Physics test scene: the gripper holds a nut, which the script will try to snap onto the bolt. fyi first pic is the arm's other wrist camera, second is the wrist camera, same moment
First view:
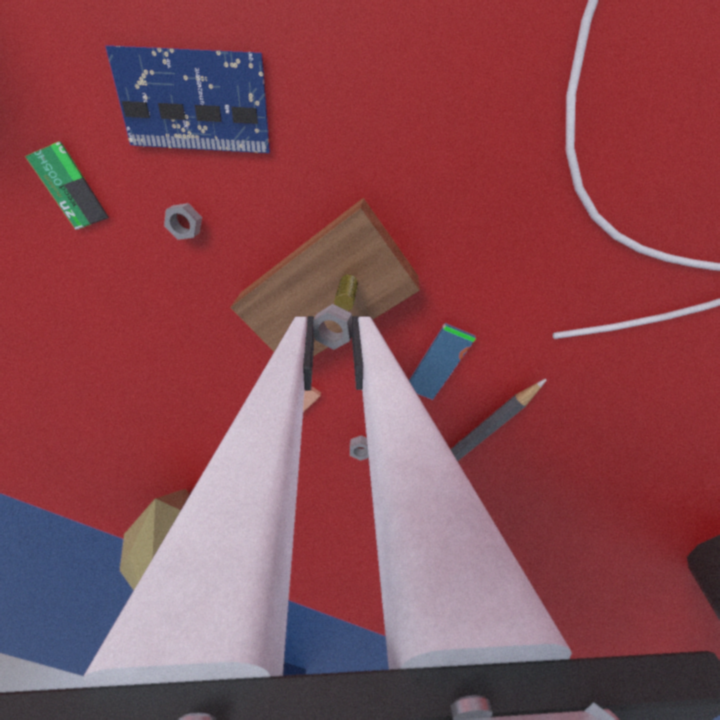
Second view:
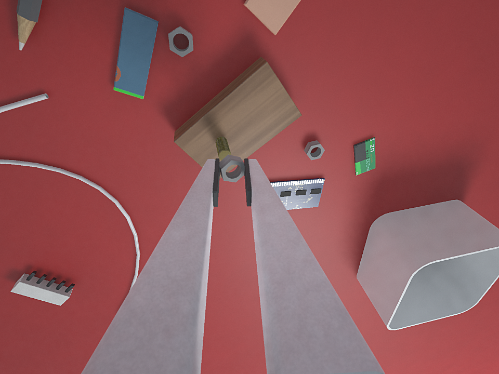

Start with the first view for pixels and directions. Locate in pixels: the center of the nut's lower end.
(336, 322)
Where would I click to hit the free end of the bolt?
(343, 303)
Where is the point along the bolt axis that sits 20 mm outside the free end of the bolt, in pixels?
(337, 329)
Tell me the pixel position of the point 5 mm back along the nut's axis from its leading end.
(332, 329)
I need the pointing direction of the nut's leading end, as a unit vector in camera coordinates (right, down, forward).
[0.23, -0.55, 0.80]
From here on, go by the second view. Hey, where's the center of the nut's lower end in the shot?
(230, 165)
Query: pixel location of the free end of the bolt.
(224, 155)
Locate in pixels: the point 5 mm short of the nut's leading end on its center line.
(232, 170)
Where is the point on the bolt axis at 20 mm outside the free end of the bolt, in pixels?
(229, 173)
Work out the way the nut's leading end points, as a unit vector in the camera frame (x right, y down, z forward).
[-0.34, -0.55, 0.76]
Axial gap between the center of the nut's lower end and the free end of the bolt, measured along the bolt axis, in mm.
13 mm
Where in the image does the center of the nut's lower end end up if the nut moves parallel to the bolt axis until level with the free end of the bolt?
(227, 154)
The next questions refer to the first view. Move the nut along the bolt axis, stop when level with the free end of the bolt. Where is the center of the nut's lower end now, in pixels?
(340, 305)
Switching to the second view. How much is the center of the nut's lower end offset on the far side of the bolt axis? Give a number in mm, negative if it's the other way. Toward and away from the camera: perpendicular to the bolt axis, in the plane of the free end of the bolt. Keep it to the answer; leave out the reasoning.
-1
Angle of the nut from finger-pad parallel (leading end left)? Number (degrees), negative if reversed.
+17
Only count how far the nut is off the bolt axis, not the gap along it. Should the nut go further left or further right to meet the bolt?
left
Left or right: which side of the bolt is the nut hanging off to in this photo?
right
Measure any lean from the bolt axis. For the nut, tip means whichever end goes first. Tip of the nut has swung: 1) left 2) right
1
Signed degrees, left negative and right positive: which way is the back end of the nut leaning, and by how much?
+9°
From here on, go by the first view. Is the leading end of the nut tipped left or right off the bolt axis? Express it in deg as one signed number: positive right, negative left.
+9
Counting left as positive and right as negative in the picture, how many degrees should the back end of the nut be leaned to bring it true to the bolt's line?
-9°
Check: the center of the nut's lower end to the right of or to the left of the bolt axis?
left
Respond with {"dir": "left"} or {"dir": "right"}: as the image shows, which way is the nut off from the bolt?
{"dir": "left"}
